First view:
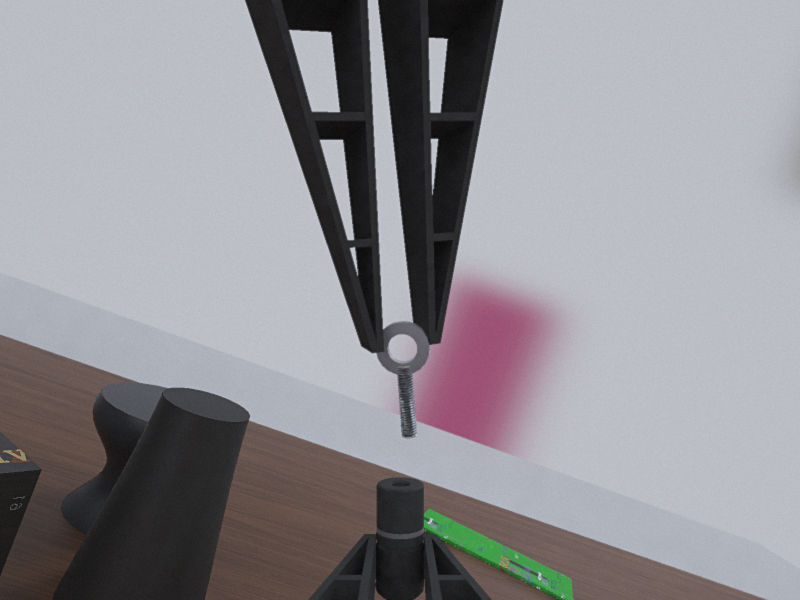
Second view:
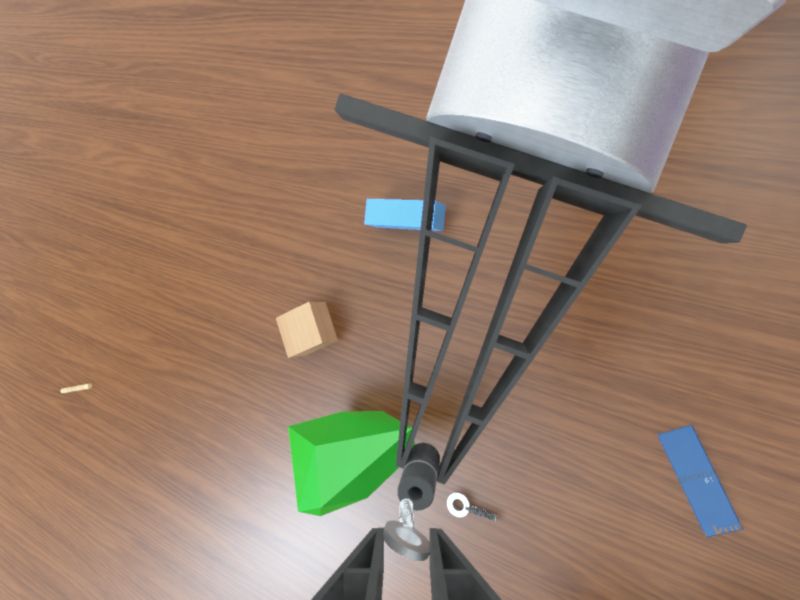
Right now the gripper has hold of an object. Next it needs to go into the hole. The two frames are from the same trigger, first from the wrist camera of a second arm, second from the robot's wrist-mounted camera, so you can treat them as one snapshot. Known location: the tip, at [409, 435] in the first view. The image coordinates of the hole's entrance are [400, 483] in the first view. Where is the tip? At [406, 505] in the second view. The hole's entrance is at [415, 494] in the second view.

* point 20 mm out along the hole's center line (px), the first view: [401, 401]
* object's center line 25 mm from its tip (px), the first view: [401, 334]
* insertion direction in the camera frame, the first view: [-0.01, 1.00, -0.06]
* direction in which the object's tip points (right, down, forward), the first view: [0.07, 0.99, 0.12]
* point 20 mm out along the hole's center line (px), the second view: [406, 531]
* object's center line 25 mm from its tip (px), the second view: [406, 546]
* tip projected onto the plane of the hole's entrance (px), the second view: [411, 484]
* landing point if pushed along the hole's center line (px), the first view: [409, 486]

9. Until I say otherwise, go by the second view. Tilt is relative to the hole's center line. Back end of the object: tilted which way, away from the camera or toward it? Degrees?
Toward the camera, 10°

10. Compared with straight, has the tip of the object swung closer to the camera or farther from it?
farther

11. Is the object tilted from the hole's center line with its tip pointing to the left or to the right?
left

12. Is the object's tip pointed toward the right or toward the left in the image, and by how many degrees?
Toward the left, 6°

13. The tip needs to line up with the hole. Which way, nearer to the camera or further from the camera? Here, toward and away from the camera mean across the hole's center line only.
further

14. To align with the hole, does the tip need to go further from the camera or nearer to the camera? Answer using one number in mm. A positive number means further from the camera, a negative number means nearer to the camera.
3

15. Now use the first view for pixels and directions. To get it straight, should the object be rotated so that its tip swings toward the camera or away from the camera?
Toward the camera

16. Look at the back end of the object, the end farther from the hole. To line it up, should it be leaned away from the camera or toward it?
Away
